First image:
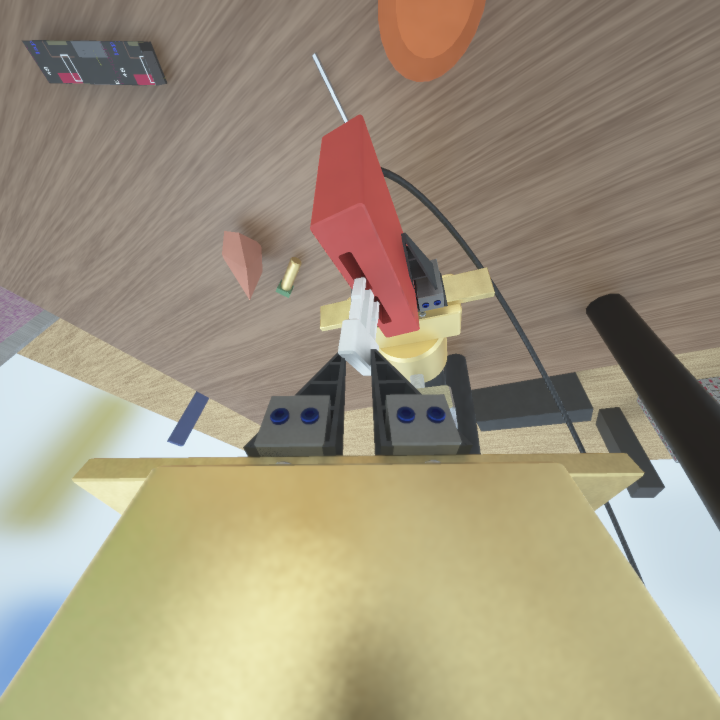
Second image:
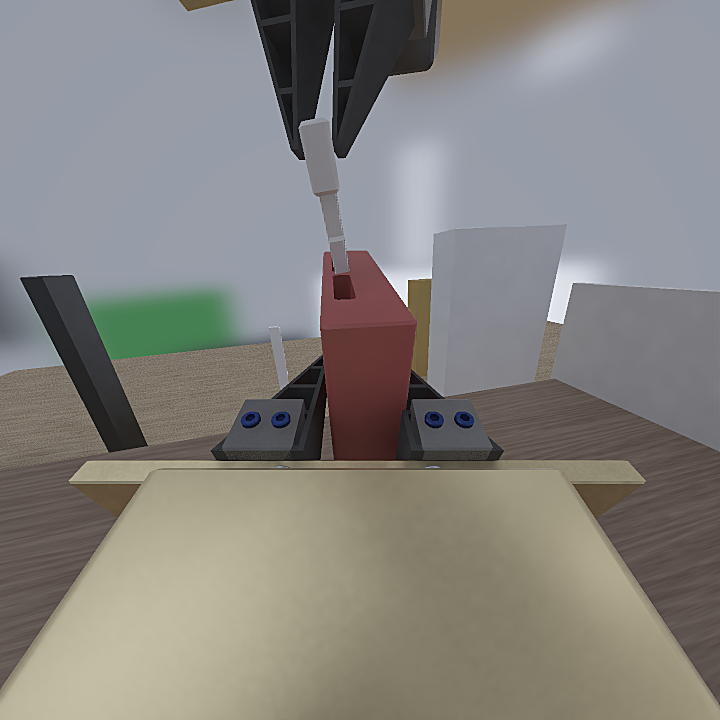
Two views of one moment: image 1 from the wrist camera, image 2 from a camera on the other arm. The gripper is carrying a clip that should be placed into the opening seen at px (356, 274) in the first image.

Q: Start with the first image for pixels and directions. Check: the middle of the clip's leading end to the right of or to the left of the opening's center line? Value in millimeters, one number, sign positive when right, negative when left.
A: 5.3
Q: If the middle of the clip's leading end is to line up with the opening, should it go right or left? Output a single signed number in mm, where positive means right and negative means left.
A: -5.3
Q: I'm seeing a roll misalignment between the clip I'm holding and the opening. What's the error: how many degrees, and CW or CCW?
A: 2° CW
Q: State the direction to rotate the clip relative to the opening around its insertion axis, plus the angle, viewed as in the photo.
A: counterclockwise, 2°
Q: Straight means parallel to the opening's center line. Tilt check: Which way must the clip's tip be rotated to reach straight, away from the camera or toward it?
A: The tip must be rotated 5° away from the camera.
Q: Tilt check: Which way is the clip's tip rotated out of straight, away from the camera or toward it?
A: The tip is rotated 5° toward the camera.
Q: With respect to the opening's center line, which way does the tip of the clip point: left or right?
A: right
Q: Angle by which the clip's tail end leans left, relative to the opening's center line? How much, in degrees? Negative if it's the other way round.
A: 7
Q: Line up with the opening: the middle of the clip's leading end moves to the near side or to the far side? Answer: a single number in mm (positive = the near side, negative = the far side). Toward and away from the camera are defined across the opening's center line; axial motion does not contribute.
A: 10.0
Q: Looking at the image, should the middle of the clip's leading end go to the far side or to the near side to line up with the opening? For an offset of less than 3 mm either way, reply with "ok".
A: near side
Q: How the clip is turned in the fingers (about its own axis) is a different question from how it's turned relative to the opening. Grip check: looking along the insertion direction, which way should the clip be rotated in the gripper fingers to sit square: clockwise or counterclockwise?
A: Clockwise
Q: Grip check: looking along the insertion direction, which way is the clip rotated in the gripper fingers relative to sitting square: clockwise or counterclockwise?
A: Counterclockwise
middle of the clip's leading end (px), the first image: [367, 292]
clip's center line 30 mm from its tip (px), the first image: [360, 346]
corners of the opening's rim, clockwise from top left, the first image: [337, 256], [350, 250], [373, 289], [361, 293]
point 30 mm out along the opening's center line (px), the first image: [356, 326]
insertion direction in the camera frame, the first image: [0.00, -0.89, 0.45]
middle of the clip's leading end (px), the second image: [341, 264]
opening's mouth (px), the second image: [339, 263]
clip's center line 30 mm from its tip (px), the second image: [323, 168]
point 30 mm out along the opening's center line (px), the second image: [334, 177]
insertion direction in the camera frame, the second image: [0.01, 0.83, 0.55]
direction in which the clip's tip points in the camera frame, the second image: [0.15, 0.80, 0.59]
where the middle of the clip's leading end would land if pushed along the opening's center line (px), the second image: [342, 270]
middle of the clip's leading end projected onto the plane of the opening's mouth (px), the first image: [367, 288]
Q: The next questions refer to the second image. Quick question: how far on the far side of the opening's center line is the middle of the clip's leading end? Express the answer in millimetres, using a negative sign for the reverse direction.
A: -11.2
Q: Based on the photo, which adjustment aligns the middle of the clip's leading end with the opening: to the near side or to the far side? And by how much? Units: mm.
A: far side, 11.2 mm
